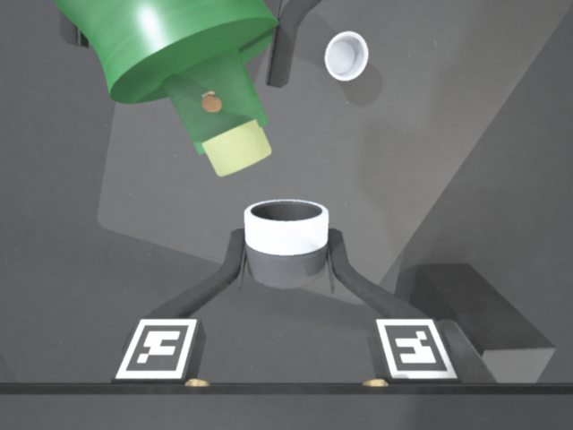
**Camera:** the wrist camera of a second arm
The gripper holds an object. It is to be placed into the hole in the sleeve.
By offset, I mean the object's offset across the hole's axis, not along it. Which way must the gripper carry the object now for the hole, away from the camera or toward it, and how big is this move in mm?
Toward the camera, 8 mm.
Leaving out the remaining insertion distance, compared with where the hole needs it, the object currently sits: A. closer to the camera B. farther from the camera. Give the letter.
B
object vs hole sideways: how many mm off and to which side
14 mm, left
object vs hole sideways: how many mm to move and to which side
14 mm, right
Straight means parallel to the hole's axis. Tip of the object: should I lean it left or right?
Left.
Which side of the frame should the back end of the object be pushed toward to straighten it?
Right
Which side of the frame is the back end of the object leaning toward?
Left
